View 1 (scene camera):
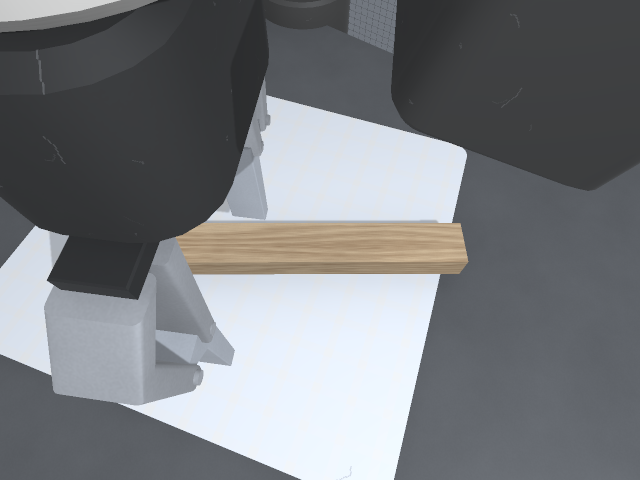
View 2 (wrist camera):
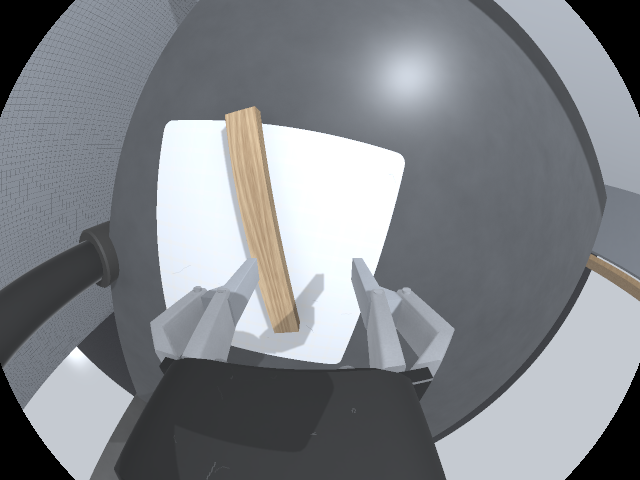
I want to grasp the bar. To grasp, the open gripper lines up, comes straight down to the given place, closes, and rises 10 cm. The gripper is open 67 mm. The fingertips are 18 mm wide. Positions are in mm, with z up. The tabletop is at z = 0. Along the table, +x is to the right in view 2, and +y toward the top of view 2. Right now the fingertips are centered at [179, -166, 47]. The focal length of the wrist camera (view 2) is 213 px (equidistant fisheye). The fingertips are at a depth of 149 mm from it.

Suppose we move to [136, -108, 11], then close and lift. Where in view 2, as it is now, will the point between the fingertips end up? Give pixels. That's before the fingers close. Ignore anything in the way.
[253, 184]

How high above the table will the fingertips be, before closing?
11 mm

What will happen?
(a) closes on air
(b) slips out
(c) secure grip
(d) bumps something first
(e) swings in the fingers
c
